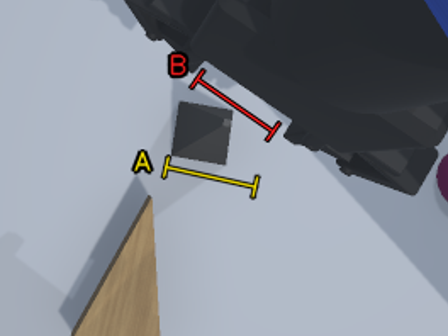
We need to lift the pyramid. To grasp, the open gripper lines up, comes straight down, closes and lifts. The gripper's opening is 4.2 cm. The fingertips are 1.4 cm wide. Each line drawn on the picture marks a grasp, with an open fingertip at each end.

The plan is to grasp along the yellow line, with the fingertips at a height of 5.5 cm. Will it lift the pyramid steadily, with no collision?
No
